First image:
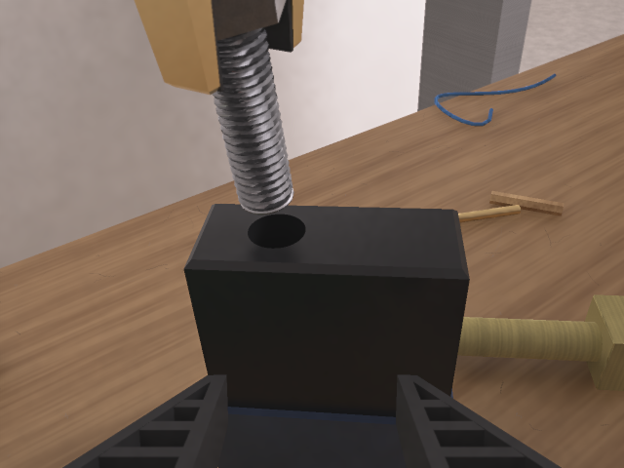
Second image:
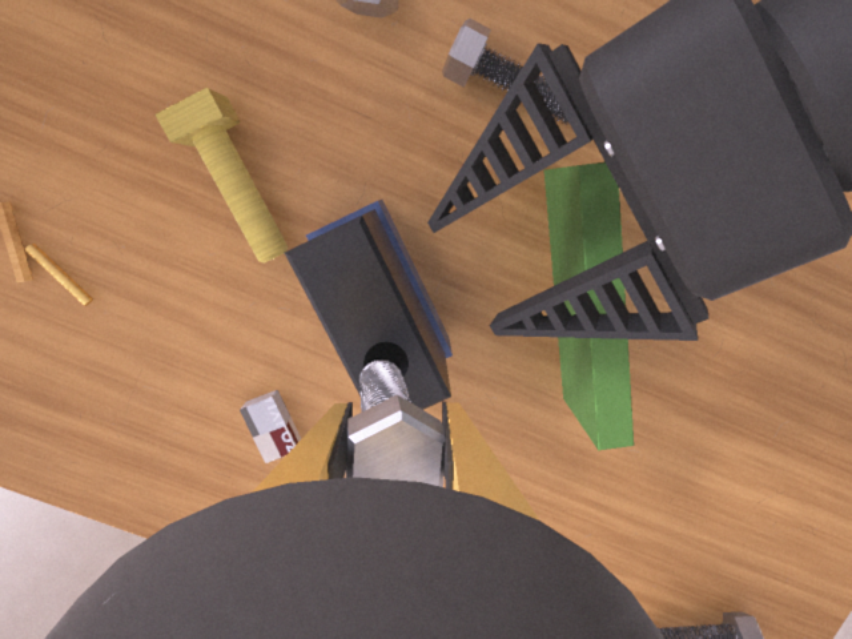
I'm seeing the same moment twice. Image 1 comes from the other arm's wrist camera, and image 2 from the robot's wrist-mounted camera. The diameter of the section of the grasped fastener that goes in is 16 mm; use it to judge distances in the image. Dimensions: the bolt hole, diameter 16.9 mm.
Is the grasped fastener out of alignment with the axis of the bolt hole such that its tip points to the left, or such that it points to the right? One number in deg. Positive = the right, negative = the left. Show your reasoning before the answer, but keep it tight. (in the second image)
Tip at (381, 380)
50 mm back along its center line: (392, 439)
If it were straight, that would be at (369, 440)
The difference has a component of 22.8 px to the right
At about 3.63 px/mm, that's 22.8 / 3.63 = 6.3 mm
Its rear end leans asin(6.3 / 50) = 7° that way, so its tip points to the left
Answer: -7

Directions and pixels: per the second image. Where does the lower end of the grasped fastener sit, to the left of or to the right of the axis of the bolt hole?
left

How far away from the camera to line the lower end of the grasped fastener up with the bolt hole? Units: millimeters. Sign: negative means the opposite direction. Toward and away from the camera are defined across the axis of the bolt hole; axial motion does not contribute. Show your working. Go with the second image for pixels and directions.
The second image: tip at (381, 380), bolt hole at (386, 363)
The first image: tip at (266, 198), bolt hole at (276, 230)
Let g be the gap along the axis, d the offset away from the second image's camera, and s the offset to the right in the second image
s ≈ -0.6 mm
In the second image it looks 6.3 mm out along the axis: 0.3 g + 0.95 d = 6.3
In the first image it looks 9.4 mm out along the axis: 0.81 g + 0.44 d - 0.38 s = 9.4
Solving: g = 9.3 mm, d = 3.7 mm
Answer: -3.7
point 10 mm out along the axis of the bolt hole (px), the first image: (273, 201)
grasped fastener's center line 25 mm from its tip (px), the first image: (250, 122)
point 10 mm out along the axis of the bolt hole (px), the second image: (384, 371)
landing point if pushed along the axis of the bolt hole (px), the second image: (382, 372)
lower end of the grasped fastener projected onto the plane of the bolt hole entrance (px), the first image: (269, 224)

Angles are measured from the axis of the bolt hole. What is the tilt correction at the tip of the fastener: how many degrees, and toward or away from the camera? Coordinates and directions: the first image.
6° toward the camera

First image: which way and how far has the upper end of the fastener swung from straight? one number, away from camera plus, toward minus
-6°
